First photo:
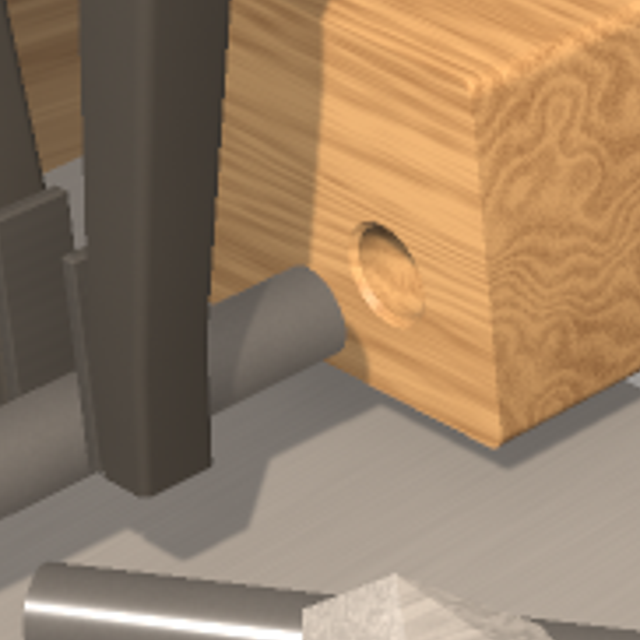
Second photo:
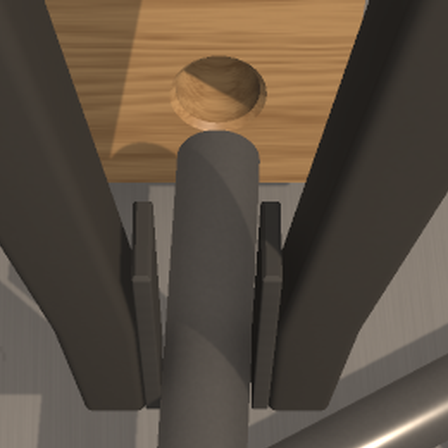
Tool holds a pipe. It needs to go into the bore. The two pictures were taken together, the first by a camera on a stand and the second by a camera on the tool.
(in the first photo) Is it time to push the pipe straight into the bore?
Not yet. Tilt the pipe's rear end 3.3 deg towards the camera, pivoting on its tip. Then slide it straight in.
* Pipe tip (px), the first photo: [315, 310]
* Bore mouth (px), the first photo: [386, 275]
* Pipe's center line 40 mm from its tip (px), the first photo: [70, 429]
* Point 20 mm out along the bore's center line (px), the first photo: [273, 330]
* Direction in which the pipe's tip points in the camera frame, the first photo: [0.70, -0.42, 0.58]
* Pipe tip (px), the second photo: [218, 159]
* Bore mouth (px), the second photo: [218, 95]
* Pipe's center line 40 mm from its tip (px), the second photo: [205, 387]
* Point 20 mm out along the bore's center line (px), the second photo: [218, 198]
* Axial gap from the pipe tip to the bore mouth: 12.6 mm
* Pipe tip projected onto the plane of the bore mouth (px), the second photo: [218, 95]
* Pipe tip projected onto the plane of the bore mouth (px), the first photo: [386, 275]
